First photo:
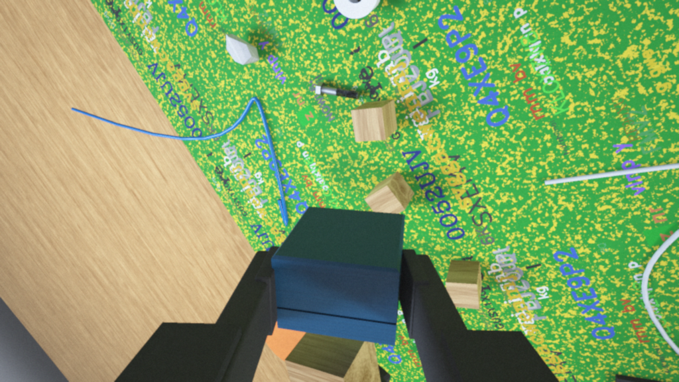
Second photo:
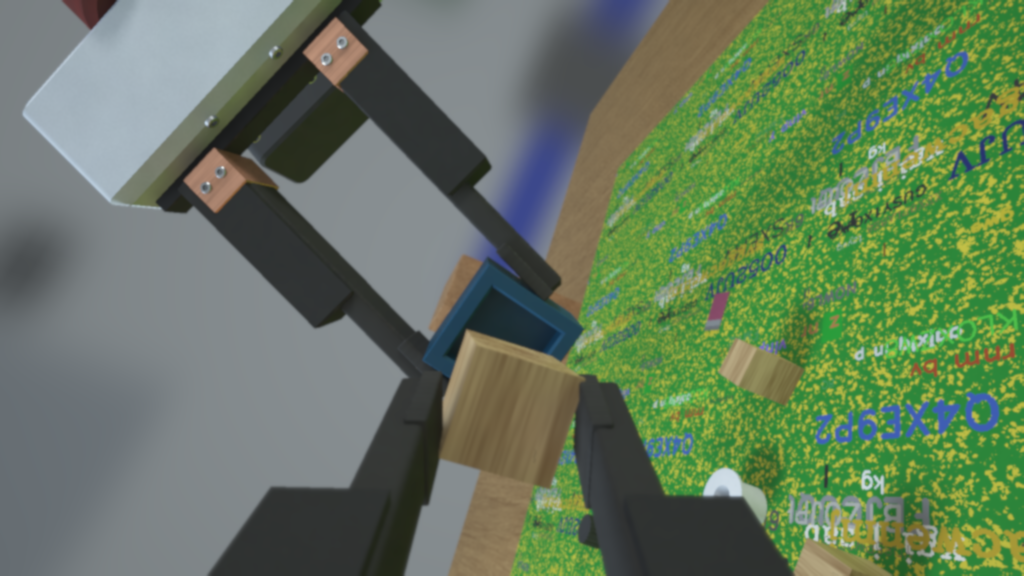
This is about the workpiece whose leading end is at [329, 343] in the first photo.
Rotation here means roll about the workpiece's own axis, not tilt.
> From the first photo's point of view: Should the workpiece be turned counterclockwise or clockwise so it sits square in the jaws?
clockwise
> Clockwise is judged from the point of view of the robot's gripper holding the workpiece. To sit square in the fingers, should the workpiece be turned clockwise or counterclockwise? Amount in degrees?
counterclockwise, 17.1°
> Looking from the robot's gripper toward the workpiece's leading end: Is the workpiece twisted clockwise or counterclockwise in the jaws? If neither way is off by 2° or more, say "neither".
clockwise
